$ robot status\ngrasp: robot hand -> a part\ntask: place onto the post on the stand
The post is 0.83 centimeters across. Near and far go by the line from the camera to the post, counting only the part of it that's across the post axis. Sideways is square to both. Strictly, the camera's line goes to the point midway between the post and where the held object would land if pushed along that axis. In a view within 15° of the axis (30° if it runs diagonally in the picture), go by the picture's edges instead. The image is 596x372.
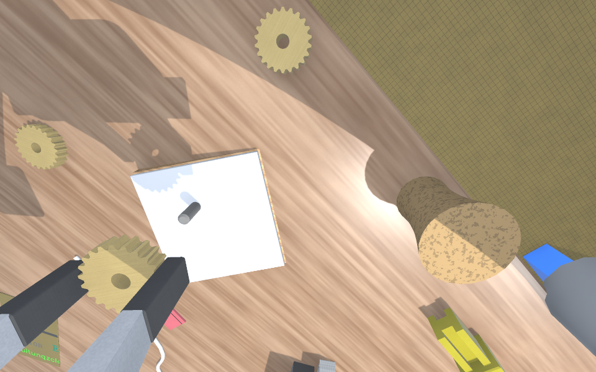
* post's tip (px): (182, 220)
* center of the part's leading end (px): (133, 268)
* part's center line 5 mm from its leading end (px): (126, 275)
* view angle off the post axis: 34.1 degrees
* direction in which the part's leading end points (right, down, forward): [-0.01, -0.31, 0.95]
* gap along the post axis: 56 mm
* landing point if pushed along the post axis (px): (182, 218)

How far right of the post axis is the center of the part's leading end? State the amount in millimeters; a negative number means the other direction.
-1

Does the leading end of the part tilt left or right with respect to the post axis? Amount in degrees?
right, 1.0 degrees
